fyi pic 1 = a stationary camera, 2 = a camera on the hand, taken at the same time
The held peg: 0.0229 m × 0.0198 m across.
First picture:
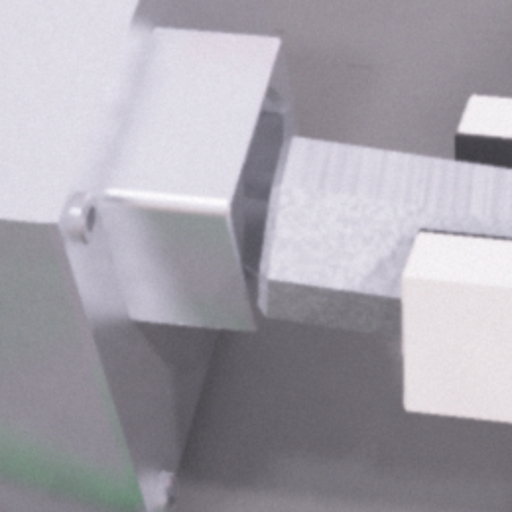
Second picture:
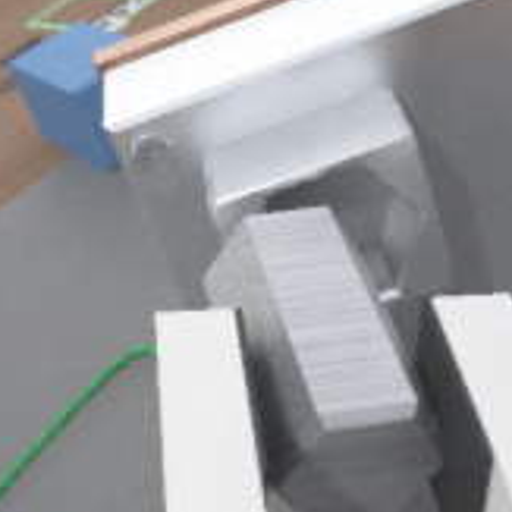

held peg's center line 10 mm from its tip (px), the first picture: (349, 237)
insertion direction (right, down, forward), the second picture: [-0.02, -0.58, 0.81]
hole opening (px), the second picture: (334, 246)
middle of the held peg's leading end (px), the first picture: (269, 225)
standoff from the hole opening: 2 mm
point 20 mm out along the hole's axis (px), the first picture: (422, 200)
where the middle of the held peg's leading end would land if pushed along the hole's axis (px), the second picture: (278, 255)
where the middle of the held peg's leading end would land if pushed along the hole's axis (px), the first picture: (253, 224)
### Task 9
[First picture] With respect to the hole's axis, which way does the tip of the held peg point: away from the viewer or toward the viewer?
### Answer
toward
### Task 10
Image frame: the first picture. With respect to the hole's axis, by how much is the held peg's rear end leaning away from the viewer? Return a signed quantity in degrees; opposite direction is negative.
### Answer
+11
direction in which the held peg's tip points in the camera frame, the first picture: [-0.99, -0.15, -0.03]
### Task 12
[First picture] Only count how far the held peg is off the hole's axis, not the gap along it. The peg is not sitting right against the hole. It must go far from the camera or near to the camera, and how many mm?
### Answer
Far from the camera, by 6 mm.
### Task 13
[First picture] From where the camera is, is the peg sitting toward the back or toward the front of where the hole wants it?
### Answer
front
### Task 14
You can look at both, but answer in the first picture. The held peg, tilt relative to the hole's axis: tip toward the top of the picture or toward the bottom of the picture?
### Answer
up
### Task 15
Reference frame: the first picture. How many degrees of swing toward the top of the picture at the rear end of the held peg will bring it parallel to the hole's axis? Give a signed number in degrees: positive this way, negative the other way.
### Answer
+3
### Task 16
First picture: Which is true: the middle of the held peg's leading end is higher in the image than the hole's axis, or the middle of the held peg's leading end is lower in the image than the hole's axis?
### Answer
lower
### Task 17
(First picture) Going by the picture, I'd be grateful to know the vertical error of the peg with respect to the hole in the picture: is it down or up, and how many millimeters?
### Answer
Down, 5 mm
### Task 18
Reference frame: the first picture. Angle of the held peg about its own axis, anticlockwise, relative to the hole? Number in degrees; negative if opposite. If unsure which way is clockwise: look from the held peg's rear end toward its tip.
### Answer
-19
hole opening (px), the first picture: (269, 185)
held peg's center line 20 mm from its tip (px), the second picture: (318, 359)
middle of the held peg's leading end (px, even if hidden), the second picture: (280, 262)
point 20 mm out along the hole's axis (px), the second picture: (358, 325)
